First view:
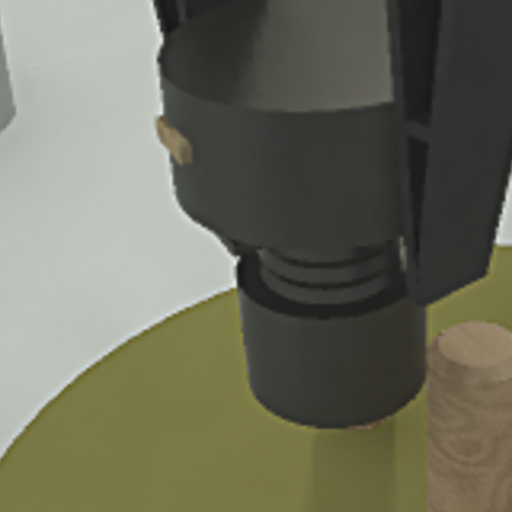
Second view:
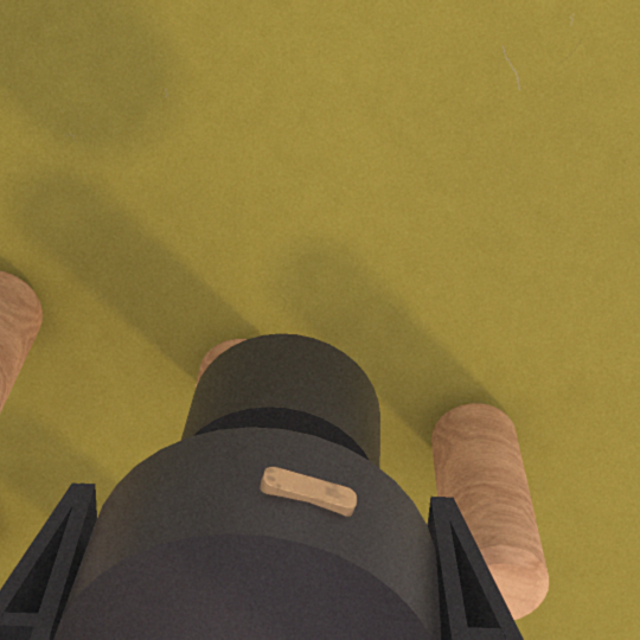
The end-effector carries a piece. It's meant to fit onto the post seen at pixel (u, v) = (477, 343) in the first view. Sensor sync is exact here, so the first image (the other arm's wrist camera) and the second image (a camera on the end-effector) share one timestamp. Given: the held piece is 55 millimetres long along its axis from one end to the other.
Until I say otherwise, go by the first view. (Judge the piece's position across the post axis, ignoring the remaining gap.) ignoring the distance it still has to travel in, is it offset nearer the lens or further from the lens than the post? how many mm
nearer the lens, 7.6 mm
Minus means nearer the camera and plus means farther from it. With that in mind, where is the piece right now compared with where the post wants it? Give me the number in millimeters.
-7.6 mm
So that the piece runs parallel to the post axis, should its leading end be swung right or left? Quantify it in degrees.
right, 0.4 deg
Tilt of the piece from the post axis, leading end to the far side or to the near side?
far side
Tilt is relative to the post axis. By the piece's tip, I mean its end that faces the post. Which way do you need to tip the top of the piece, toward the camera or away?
away
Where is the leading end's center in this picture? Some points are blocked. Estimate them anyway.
(337, 370)
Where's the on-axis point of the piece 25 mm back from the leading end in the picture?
(329, 234)
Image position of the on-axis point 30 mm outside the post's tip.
(481, 176)
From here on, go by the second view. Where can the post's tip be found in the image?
(221, 524)
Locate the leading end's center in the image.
(286, 415)
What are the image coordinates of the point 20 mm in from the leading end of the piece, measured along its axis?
(274, 496)
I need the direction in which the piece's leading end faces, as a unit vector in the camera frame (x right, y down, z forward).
[0.03, -0.46, 0.89]
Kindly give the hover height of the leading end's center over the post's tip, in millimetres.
0.7 mm
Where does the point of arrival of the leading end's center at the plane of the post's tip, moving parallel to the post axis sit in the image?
(286, 412)
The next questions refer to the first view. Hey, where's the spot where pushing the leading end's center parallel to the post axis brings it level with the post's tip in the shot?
(337, 374)
